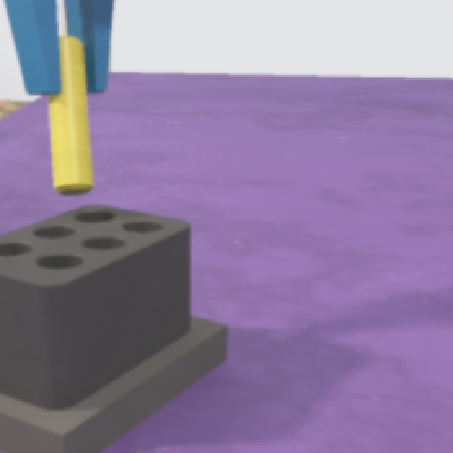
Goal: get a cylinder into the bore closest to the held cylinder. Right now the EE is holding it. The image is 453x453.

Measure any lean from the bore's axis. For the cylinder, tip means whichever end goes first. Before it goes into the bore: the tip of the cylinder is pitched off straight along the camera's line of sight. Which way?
Toward the lens

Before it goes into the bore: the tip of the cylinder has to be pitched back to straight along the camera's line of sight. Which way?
Away from the lens

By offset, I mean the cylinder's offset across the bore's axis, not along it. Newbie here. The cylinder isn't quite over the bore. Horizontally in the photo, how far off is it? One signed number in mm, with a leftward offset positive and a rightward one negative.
+7.7 mm

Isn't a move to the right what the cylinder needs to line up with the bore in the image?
Yes

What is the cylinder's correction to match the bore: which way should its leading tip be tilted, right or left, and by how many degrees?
Left, 2 degrees

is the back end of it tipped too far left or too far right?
left

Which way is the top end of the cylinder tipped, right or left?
It's tipped left.
